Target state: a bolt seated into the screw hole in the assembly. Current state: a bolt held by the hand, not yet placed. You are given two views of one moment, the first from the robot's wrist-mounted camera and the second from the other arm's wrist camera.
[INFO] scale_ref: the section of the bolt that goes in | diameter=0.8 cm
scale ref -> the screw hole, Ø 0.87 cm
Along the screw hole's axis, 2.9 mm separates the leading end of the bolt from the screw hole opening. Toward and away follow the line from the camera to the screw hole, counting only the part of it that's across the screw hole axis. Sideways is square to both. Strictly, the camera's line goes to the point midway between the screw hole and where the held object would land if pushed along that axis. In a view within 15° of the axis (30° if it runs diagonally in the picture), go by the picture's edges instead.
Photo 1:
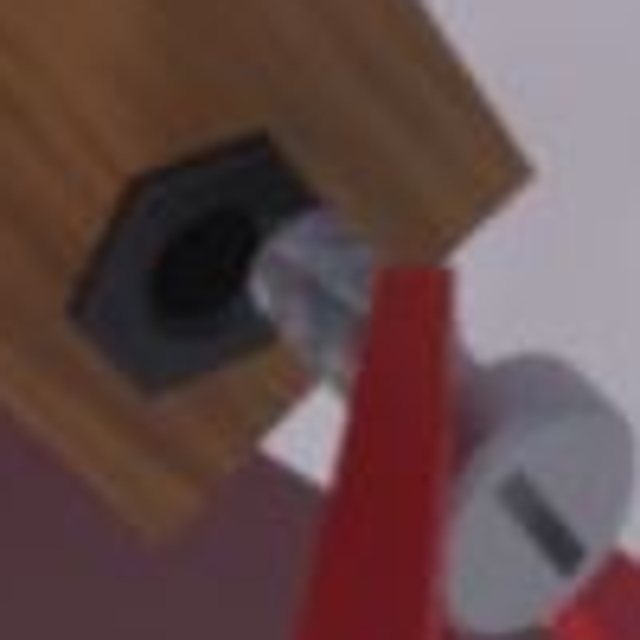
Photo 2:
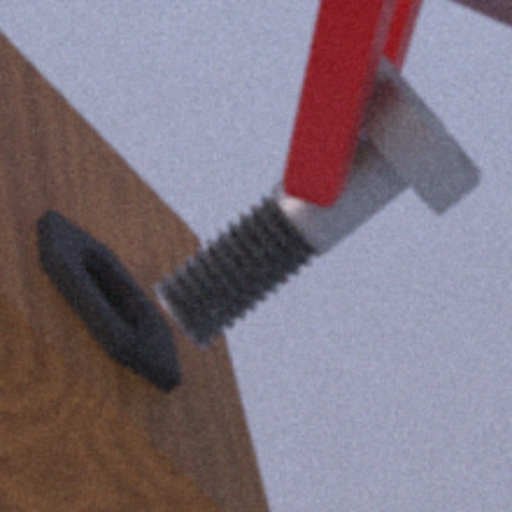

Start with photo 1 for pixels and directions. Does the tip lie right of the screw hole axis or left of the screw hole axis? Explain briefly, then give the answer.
Tip at (300, 262), screw hole at (214, 274)
Gap along the axis ≈ 2.9 mm
Pushed straight in, it lands at (281, 239)
Its miss has a component of 73.8 px right
Scale that way ≈ 15.12 px/mm
Offset = 73.8 / 15.12 = 4.9 mm
Answer: right
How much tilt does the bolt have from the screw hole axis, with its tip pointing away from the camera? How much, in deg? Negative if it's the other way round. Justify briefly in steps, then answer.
Tip at (300, 262)
20 mm back along its center line: (453, 428)
If it were straight, that would be at (454, 444)
The difference has a component of 11.0 px towards the camera
At about 10.16 px/mm, that's 11.0 / 10.16 = 1.1 mm
Its rear end leans asin(1.1 / 20) = 3° that way, so its tip points away from the camera
Answer: 3
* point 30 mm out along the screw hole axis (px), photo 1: (444, 568)
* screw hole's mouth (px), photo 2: (118, 292)
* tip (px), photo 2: (178, 317)
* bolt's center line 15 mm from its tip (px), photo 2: (305, 215)
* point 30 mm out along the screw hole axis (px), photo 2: (370, 84)
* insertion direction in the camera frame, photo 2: [-0.75, 0.63, 0.20]
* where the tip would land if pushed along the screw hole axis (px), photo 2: (154, 337)
